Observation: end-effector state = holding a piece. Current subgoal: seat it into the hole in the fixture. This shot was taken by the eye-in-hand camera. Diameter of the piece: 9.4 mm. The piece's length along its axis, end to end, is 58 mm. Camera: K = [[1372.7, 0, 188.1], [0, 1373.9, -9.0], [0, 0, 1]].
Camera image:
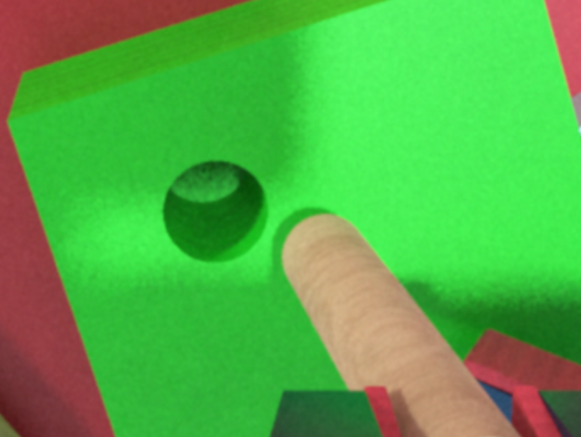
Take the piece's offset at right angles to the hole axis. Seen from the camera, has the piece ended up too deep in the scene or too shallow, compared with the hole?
Too deep
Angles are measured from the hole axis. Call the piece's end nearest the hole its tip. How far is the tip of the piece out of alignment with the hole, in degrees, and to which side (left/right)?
4 degrees, left
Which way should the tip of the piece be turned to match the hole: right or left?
Right
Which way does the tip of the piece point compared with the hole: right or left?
Left
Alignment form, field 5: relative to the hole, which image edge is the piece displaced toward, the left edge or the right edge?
Right edge
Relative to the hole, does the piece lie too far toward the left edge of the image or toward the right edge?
It lies too far toward the right edge.
